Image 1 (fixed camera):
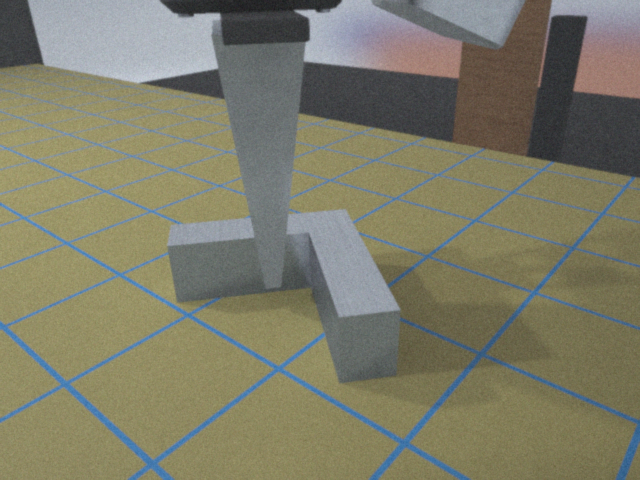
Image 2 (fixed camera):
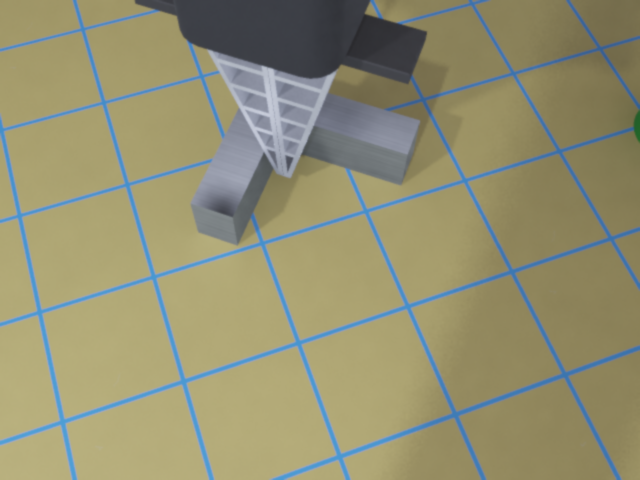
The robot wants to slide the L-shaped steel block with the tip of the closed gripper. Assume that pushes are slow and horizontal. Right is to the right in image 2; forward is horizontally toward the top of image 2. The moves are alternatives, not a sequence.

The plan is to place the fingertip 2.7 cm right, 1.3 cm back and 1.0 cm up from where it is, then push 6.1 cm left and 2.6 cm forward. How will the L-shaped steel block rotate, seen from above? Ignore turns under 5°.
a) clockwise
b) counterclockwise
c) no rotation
a

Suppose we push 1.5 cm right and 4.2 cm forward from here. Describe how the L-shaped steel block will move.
It slides along with almost no turn.

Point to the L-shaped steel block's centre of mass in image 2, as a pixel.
[293, 147]

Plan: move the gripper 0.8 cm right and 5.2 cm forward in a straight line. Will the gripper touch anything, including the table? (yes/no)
yes

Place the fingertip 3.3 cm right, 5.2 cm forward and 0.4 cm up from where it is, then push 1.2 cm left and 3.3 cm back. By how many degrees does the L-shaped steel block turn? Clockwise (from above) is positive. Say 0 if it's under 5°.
6

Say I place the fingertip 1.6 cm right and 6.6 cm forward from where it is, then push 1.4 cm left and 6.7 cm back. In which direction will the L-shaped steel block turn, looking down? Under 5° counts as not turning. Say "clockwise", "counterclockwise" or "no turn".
no turn

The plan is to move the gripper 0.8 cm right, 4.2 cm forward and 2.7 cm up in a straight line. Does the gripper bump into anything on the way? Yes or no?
Yes

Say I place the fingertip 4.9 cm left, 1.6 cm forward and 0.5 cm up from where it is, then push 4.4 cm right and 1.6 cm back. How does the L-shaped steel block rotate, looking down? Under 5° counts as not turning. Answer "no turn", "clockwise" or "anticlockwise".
anticlockwise

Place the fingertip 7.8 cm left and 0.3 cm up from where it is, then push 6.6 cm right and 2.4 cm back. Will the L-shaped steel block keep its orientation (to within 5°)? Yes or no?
No

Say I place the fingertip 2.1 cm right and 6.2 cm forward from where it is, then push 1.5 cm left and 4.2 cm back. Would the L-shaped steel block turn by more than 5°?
No.

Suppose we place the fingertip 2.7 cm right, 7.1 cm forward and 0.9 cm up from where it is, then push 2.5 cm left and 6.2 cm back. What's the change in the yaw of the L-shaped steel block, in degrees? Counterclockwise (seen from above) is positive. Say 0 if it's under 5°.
0

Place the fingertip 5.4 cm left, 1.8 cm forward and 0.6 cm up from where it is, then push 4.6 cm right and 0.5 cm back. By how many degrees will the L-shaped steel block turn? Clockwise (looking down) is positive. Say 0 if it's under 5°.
0

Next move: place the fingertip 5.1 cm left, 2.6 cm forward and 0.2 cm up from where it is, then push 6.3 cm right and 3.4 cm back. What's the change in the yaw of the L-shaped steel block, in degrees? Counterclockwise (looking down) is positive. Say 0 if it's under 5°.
22

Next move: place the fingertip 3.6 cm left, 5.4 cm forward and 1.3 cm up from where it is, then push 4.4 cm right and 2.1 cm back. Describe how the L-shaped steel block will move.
It slides, and turns clockwise by about 25° (seen from above).

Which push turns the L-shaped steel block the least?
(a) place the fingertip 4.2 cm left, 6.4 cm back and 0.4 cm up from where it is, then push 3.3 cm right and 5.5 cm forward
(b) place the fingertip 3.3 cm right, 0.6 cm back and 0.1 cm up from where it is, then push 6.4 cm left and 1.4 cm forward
(a)
